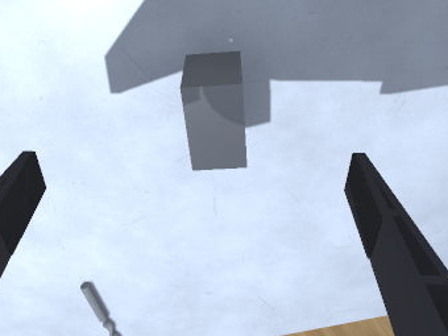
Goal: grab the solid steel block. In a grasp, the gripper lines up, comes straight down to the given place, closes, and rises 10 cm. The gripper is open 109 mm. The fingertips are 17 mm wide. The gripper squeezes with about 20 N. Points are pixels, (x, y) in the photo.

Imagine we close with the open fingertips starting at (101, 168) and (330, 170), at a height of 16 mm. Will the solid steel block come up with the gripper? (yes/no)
no
